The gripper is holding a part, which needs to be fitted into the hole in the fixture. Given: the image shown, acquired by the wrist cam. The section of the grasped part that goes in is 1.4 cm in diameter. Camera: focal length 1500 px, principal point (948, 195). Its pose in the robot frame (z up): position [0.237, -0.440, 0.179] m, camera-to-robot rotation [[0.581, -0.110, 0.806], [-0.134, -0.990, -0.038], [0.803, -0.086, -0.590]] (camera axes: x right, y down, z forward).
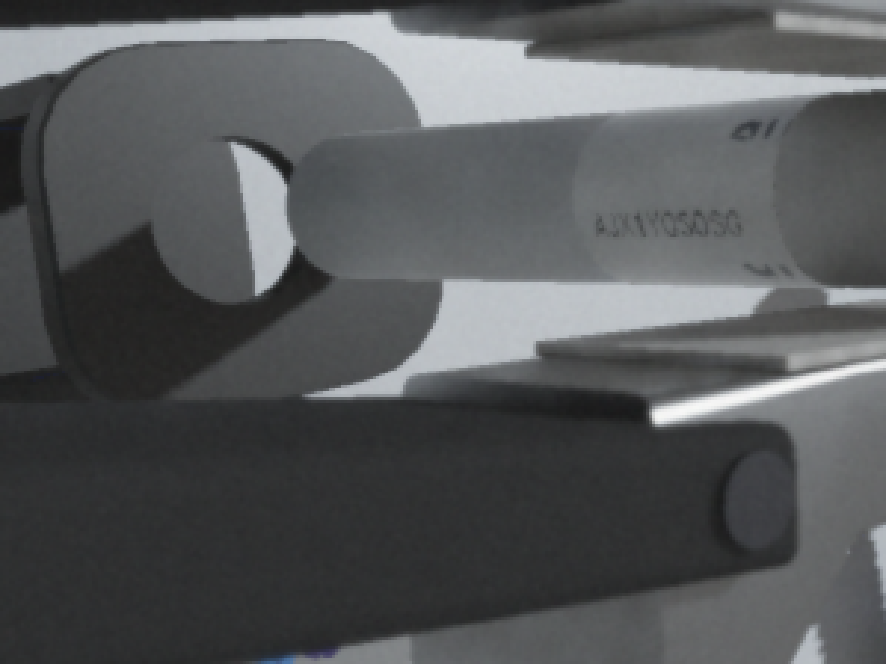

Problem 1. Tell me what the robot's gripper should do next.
Tilt the part's tail end 4° up in the image, pivoting on its leading end. Move the part 8.8 mm towards the camera. Then slide it straight in.
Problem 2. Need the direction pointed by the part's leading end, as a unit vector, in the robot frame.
[0.02, 0.06, -1.00]
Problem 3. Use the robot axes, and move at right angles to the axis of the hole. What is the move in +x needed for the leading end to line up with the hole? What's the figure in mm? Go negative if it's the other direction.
-8.8
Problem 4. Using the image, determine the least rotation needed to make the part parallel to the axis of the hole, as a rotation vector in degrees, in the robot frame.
[-4, 1, 0]
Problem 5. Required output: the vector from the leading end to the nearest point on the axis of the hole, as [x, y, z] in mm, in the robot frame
[-8.8, 0.0, 0.0]
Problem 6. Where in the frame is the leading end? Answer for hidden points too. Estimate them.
(348, 206)
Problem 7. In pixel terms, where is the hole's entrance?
(237, 220)
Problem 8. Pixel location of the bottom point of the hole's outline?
(251, 302)
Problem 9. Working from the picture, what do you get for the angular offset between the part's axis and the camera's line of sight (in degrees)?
31
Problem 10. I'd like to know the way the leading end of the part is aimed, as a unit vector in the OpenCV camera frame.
[-0.80, 0.02, 0.60]
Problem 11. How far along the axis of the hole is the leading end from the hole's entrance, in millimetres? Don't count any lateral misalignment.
4.5 mm
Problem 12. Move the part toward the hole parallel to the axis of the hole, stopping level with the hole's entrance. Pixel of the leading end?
(323, 209)
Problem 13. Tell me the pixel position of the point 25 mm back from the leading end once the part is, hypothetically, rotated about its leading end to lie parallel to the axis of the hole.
(511, 182)
